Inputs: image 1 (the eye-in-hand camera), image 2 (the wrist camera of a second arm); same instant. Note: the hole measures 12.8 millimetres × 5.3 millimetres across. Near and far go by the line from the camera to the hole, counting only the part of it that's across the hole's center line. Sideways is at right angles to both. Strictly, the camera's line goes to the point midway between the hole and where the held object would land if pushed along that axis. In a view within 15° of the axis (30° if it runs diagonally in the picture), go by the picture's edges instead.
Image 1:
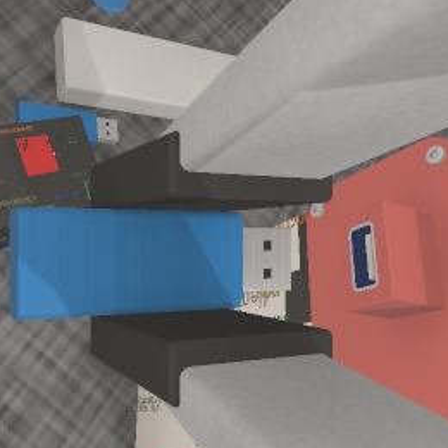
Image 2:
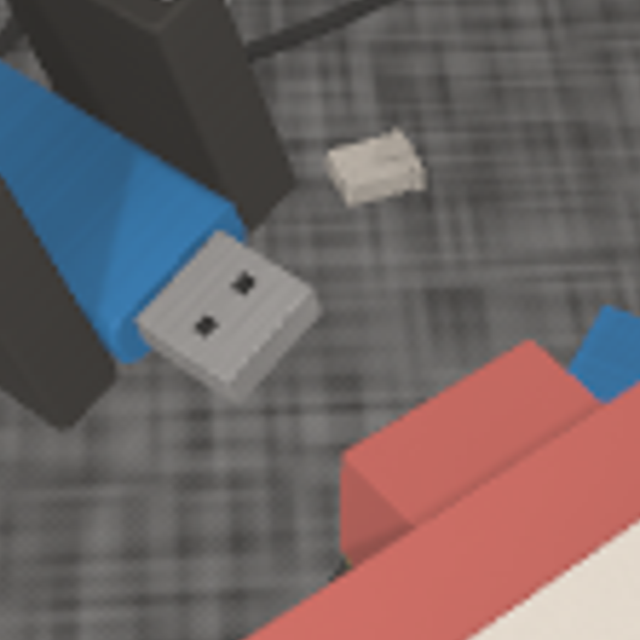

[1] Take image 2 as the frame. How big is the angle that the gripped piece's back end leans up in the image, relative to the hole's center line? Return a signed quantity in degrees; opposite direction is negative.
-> -10
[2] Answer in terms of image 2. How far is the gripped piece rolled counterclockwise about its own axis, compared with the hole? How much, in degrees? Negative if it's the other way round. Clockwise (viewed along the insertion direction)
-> -16
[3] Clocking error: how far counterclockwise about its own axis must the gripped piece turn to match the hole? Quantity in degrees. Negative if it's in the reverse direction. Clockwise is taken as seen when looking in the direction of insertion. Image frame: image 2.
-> 16
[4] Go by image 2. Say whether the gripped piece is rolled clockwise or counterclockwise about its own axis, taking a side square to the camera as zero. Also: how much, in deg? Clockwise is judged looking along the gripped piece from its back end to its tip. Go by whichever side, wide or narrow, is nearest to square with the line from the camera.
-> counterclockwise, 17°
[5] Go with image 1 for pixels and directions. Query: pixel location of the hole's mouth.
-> [363, 256]
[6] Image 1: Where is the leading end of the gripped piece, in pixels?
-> [284, 258]
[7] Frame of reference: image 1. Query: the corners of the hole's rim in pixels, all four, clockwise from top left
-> [350, 231], [370, 223], [376, 284], [355, 289]
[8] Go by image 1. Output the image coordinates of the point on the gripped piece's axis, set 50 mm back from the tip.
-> [29, 262]
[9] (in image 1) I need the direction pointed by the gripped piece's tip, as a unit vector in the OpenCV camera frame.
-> [0.92, 0.00, 0.39]
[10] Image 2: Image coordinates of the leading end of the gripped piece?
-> [276, 347]
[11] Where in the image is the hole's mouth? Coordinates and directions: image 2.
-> [432, 440]
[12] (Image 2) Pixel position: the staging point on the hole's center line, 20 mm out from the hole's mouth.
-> [291, 303]
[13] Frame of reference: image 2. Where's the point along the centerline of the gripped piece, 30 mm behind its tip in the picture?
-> [52, 200]
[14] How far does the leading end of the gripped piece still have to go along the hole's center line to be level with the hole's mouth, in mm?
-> 18 mm
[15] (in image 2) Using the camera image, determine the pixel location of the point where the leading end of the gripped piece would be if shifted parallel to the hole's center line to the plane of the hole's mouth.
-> [403, 475]
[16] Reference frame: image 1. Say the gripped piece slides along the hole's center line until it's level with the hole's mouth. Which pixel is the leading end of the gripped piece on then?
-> [355, 273]
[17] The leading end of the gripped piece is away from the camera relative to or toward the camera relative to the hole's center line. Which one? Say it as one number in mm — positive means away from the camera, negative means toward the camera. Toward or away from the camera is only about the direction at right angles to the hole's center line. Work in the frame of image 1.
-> 1
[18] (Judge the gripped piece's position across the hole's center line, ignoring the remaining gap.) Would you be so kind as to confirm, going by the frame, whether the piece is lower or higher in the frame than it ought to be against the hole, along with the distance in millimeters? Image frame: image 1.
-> Lower, 4 mm
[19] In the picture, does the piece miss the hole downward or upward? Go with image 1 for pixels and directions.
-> It misses downward in the picture.
